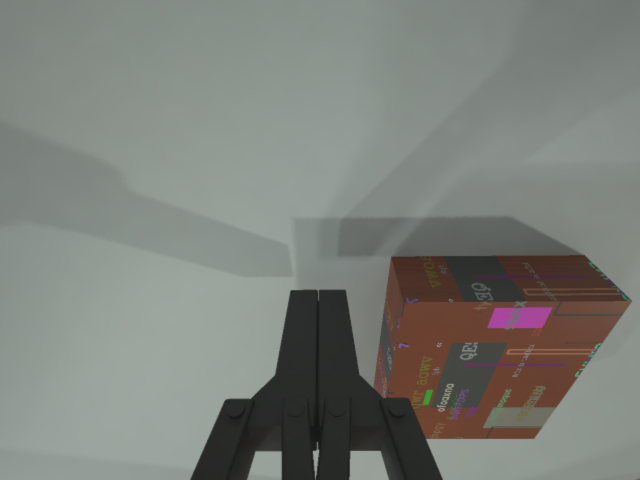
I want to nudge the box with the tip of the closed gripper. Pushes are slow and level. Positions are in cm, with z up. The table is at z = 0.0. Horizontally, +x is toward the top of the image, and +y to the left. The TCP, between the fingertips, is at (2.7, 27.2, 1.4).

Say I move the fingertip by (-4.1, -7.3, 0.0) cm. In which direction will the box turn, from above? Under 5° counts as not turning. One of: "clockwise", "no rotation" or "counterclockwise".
no rotation

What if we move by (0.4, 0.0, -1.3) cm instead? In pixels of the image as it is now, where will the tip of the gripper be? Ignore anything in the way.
(318, 272)
